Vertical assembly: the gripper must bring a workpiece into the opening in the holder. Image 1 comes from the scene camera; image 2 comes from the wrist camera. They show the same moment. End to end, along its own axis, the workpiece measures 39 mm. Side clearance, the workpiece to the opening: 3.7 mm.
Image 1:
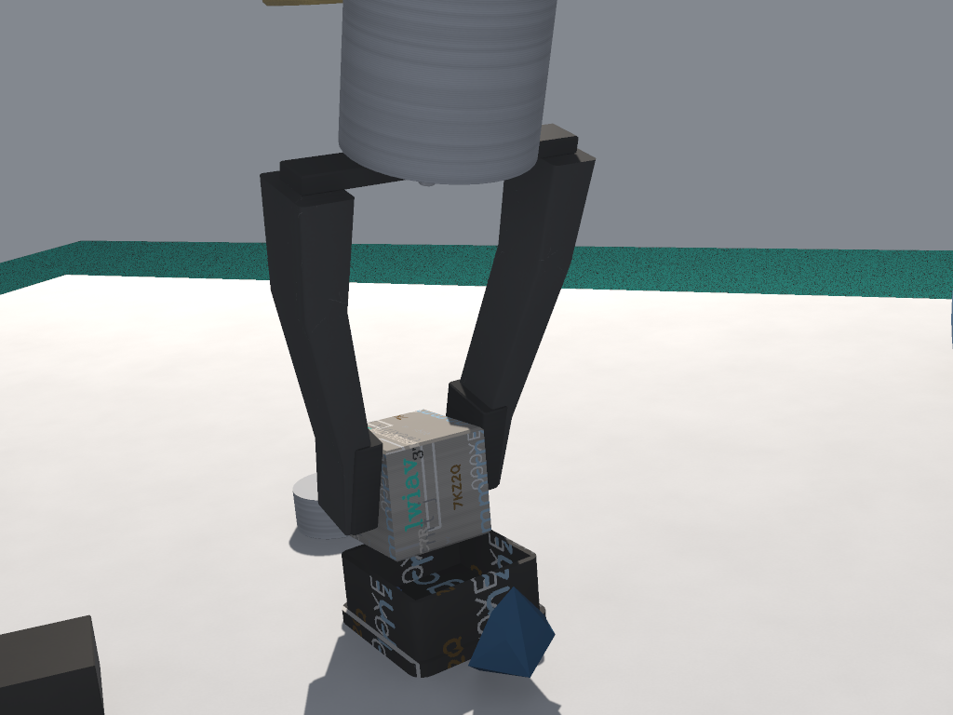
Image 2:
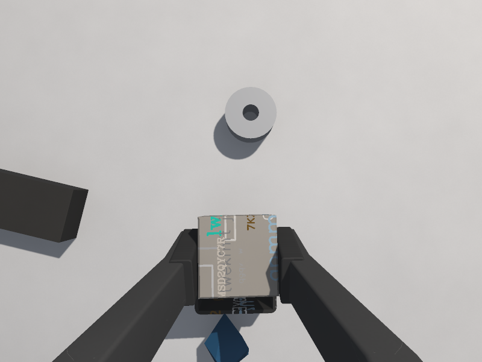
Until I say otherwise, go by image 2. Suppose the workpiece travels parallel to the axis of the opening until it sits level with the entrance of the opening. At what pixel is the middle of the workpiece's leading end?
(236, 246)
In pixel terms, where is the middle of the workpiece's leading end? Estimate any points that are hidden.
(236, 246)
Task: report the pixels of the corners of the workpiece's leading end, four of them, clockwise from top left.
(206, 217), (265, 215), (267, 276), (207, 278)
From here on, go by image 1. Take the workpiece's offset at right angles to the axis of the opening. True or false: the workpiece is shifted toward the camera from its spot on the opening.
False
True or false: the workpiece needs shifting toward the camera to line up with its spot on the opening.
True
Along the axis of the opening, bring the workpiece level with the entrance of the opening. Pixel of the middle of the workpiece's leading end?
(416, 538)
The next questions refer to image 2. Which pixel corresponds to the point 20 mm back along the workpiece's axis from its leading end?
(237, 251)
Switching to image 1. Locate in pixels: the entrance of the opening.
(437, 554)
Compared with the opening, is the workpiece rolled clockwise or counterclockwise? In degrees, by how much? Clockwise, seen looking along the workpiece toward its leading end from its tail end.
0°
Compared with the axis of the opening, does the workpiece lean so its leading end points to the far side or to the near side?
near side
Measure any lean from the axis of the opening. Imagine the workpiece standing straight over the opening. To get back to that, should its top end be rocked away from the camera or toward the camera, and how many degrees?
Toward the camera, 4 degrees.
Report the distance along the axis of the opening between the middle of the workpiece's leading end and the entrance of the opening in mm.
2 mm
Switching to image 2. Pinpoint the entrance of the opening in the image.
(234, 272)
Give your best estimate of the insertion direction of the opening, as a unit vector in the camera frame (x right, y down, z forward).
[0.00, 0.04, 1.00]
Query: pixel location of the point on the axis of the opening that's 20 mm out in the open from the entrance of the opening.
(234, 282)
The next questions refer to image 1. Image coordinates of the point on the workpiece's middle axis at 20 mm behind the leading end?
(411, 480)
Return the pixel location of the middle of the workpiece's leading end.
(416, 533)
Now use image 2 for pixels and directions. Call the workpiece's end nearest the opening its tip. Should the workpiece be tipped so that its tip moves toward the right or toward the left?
Its tip should move toward the right.
